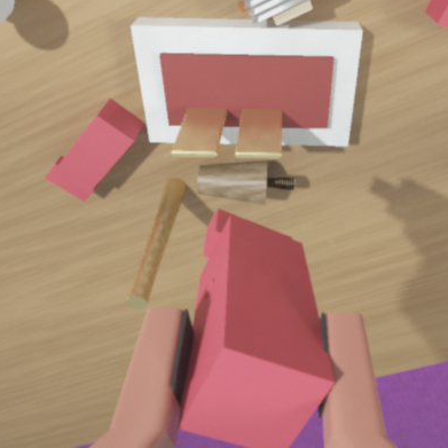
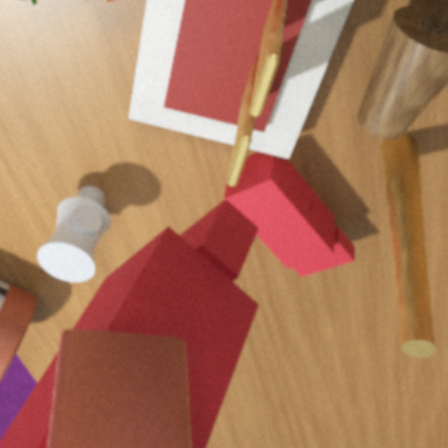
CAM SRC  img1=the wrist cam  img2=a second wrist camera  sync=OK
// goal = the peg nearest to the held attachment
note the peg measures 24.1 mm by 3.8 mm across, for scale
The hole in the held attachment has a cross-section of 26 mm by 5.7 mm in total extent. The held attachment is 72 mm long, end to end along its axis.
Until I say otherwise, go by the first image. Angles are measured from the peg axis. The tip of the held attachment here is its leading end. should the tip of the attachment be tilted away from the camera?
no

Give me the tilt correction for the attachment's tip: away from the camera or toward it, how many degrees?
Toward the camera, 12°

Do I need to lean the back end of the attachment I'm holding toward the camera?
No.

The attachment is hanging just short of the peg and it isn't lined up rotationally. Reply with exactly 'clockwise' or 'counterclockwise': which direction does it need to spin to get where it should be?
counterclockwise

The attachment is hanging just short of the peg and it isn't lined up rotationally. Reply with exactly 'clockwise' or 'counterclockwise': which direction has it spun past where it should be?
clockwise

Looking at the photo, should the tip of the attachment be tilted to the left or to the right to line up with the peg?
To the right.

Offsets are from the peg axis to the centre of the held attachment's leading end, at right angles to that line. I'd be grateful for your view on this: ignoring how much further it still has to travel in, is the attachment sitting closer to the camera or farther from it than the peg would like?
closer

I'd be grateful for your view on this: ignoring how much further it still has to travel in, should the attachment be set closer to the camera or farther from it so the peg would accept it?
farther

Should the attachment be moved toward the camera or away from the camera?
away from the camera

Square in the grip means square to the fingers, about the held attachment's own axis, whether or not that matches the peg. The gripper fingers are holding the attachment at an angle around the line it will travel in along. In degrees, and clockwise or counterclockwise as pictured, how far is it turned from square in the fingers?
25 degrees, clockwise

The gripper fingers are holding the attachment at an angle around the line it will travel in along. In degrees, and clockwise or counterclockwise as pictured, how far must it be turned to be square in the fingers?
25 degrees, counterclockwise
